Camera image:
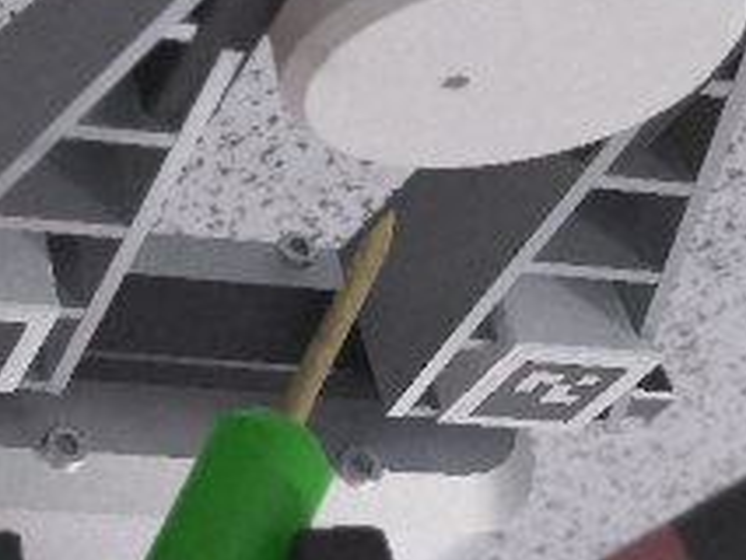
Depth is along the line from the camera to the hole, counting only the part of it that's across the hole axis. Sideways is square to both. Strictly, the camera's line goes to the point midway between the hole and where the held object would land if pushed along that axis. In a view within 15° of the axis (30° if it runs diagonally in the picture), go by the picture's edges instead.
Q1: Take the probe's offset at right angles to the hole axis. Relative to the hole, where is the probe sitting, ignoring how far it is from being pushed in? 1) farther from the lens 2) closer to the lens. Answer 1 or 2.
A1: 1

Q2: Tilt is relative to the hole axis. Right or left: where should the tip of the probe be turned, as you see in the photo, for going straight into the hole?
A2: left

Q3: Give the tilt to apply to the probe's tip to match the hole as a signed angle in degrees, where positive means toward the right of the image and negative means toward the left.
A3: -32°

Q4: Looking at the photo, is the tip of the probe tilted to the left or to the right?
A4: To the right.

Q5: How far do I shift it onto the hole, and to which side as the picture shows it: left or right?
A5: 6.9 mm to the right
